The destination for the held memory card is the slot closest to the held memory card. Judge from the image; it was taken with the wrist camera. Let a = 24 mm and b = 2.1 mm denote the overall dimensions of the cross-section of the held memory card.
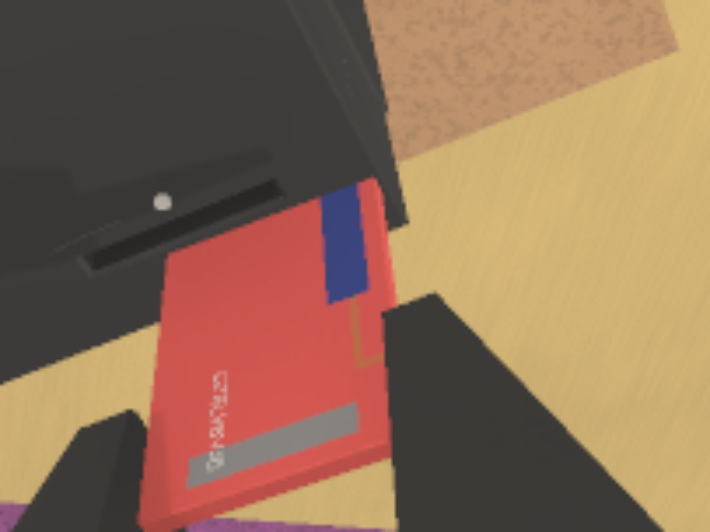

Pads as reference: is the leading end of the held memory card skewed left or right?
right
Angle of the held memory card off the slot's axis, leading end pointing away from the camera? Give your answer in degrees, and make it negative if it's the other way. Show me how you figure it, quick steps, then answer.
If it were straight, the held memory card would be seen about 40° from end-on
It's seen about 41° from end-on
Its tail end leans 41 - 40 = 1° away from the camera, so its leading end points towards the camera
=> -1
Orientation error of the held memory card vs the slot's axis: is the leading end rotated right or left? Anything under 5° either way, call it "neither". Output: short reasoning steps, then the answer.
Leading end at (273, 222)
30 mm back along its center line: (275, 467)
If it were straight, that would be at (288, 465)
The difference has a component of 12.9 px left
At about 12.13 px/mm, that's 12.9 / 12.13 = 1.1 mm
Its tail end leans asin(1.1 / 30) = 2° that way, so its leading end points right
=> neither
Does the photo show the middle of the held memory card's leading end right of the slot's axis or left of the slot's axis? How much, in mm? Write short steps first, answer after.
Leading end at (273, 222), slot at (181, 229)
Gap along the axis ≈ 9.3 mm
Pushed straight in, it lands at (270, 167)
Its miss has a component of 89.0 px right
Scale that way ≈ 8.74 px/mm
Offset = 89.0 / 8.74 = 10.2 mm
=> right, 10.2 mm
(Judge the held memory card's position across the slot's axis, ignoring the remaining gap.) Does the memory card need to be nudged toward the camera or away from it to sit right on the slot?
Away from it
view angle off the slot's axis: 41°
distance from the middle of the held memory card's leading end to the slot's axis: 13.4 mm
